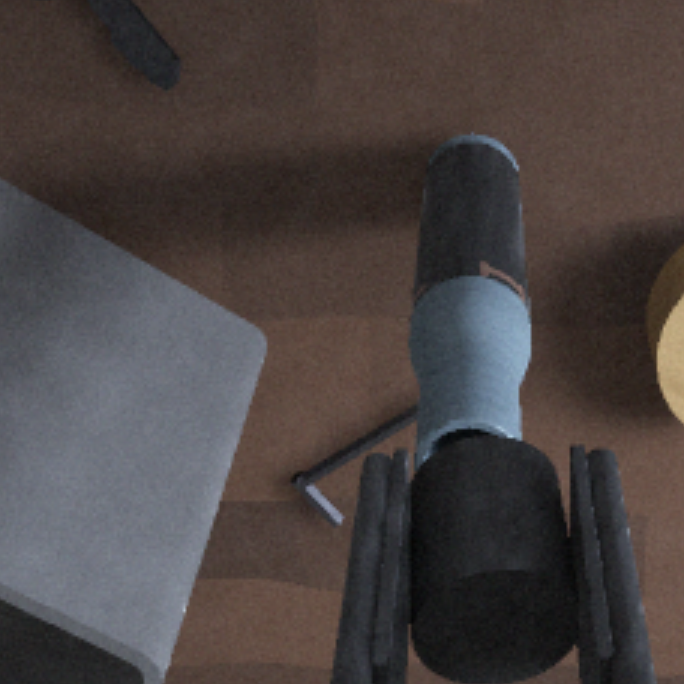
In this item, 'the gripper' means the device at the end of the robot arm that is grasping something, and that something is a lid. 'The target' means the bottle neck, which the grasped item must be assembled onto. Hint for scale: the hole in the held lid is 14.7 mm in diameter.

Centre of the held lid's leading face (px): (483, 489)
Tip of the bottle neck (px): (468, 465)
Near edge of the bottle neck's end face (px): (468, 419)
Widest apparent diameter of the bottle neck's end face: 109 px
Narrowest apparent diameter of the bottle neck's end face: 89 px
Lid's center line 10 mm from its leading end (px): (491, 563)
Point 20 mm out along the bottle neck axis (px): (466, 595)
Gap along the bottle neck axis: 0.0084 m
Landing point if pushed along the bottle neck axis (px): (483, 441)
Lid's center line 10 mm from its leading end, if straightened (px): (484, 556)
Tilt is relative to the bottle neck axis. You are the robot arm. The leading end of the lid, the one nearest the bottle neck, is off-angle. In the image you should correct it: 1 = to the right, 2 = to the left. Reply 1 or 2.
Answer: 1
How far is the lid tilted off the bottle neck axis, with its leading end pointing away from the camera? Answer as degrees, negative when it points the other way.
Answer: -6.7
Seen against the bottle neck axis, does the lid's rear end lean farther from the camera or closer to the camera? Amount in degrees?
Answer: 6.7 deg farther
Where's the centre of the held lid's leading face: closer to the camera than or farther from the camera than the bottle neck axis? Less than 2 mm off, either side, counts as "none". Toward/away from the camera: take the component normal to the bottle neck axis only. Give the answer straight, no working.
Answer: Closer
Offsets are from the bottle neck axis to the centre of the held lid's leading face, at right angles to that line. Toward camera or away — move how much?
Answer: 3.8 mm away from the camera.
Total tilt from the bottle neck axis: 8.1 deg
